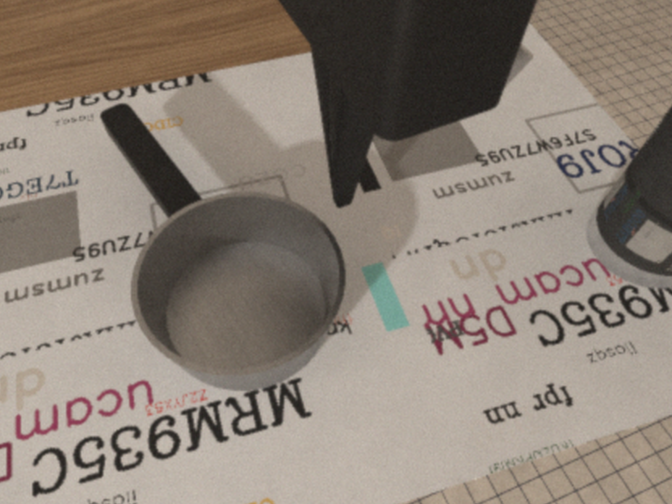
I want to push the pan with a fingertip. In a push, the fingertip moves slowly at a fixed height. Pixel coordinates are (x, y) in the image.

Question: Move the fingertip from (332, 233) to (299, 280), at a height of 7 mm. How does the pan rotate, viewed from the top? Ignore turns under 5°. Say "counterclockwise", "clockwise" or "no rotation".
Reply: clockwise
